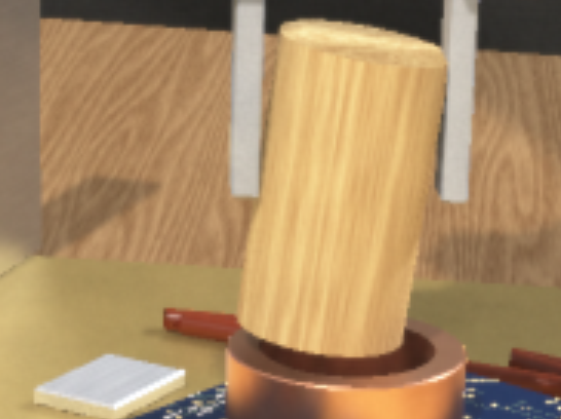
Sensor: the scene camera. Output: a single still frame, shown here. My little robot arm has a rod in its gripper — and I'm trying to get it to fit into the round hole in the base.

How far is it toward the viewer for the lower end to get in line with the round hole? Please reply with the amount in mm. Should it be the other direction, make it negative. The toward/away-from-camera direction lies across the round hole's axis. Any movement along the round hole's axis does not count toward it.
+1.6
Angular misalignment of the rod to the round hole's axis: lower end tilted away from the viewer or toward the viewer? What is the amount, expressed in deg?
toward, 1°
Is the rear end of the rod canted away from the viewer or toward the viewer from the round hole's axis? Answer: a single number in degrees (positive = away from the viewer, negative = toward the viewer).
+1
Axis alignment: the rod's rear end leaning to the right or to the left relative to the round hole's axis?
right
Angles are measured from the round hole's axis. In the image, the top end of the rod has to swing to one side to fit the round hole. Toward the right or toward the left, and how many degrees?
Toward the left, 7°
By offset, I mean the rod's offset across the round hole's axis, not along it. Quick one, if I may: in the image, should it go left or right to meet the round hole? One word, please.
right
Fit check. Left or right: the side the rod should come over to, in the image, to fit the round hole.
Right
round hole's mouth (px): (348, 347)
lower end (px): (319, 327)
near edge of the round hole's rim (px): (347, 376)
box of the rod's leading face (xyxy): [236, 299, 401, 356]
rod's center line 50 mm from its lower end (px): (360, 76)
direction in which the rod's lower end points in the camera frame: [-0.21, 0.93, 0.31]
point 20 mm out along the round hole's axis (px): (351, 248)
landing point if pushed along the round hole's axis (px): (319, 343)
